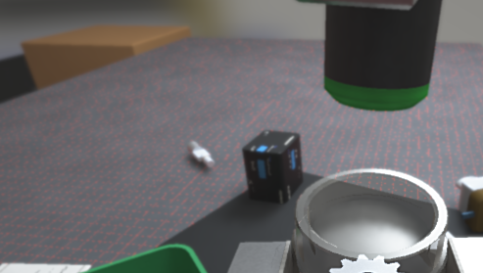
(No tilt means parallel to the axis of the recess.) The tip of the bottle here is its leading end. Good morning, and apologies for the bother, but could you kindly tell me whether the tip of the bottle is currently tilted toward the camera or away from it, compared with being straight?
Toward

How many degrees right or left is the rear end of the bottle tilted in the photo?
3° right.

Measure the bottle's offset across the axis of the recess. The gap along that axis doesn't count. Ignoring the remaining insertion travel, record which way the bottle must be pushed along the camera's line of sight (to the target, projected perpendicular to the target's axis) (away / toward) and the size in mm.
Toward, 4.5 mm
